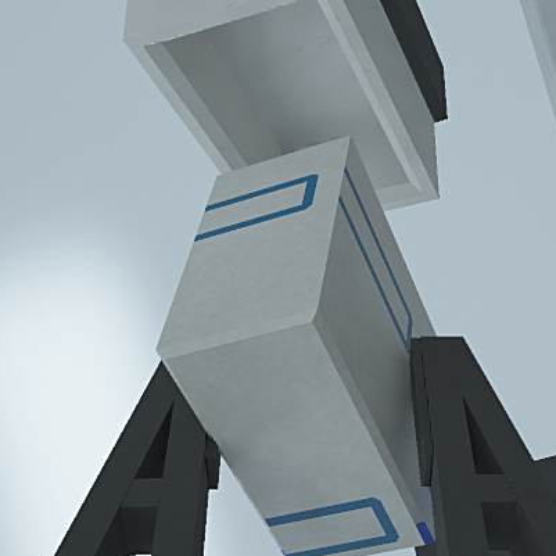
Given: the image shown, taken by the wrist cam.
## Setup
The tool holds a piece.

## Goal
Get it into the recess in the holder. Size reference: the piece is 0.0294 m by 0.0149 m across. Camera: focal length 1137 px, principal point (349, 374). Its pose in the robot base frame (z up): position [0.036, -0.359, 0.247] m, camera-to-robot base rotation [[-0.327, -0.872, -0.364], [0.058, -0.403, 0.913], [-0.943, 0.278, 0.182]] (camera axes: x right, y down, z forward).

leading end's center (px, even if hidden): (336, 265)
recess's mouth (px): (295, 127)
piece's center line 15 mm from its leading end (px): (321, 352)
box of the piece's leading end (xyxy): [226, 139, 436, 372]
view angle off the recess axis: 49°
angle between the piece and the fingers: 7°
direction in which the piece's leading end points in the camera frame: [0.09, -0.65, 0.76]
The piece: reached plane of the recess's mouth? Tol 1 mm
no
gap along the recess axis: 16.8 mm
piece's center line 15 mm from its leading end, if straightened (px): (338, 386)
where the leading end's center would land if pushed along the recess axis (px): (335, 145)
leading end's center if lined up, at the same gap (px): (295, 248)
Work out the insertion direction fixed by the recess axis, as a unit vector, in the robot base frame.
[0.59, 0.79, -0.14]
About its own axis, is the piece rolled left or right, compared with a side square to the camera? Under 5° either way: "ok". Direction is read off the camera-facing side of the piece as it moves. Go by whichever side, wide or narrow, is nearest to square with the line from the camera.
left
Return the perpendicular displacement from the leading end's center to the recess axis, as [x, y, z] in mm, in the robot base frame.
[3.9, -2.4, 3.2]
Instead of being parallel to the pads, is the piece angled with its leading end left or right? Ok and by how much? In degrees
right, 7°
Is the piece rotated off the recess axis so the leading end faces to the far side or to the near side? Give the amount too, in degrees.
far side, 20°
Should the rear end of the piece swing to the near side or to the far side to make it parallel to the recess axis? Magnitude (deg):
far side, 20°
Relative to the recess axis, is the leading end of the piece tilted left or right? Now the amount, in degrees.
right, 7°
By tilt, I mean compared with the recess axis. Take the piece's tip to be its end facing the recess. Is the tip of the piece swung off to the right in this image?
Yes.
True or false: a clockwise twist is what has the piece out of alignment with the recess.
False
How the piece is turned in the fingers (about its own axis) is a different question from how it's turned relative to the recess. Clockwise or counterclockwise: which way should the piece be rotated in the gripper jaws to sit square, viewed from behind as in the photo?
Clockwise
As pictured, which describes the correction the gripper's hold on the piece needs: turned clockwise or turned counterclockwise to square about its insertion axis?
It needs to be turned clockwise.
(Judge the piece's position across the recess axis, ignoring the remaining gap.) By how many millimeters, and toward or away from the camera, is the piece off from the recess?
3.3 mm away from the camera.
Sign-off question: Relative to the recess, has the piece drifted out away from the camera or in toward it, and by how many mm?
Out away from the camera, 3.3 mm
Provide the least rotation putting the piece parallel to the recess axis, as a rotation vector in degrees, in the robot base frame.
[-2, -2, -21]
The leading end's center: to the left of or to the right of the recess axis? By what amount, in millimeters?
right, 4.5 mm
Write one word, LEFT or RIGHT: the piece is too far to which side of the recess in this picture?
RIGHT
